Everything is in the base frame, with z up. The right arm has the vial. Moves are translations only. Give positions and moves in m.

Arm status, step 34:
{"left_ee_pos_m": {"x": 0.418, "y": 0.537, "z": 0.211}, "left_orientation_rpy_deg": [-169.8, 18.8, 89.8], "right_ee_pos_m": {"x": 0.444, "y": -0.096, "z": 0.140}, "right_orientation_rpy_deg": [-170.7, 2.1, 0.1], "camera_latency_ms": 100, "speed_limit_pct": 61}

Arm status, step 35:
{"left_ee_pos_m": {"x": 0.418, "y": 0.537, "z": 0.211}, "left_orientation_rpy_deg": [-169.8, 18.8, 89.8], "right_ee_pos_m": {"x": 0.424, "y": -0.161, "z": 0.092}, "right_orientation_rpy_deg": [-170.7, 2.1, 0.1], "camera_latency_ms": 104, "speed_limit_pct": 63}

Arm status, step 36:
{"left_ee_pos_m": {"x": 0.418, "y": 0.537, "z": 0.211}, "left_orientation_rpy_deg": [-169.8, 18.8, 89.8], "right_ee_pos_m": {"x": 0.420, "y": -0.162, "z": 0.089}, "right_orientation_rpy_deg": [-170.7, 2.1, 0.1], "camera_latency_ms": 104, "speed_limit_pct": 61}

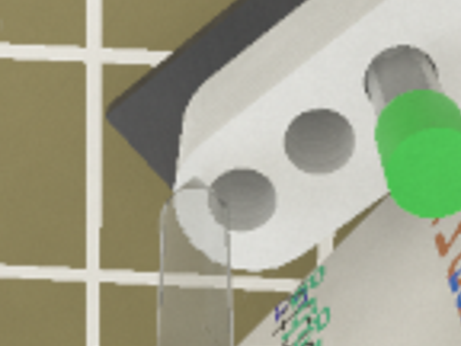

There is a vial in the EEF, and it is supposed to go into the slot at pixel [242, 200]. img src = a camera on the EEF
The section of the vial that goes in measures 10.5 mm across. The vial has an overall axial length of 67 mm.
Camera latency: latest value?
104 ms
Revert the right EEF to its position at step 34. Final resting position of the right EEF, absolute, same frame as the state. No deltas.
{"x": 0.444, "y": -0.096, "z": 0.140}
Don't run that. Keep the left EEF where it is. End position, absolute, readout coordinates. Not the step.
{"x": 0.418, "y": 0.537, "z": 0.211}
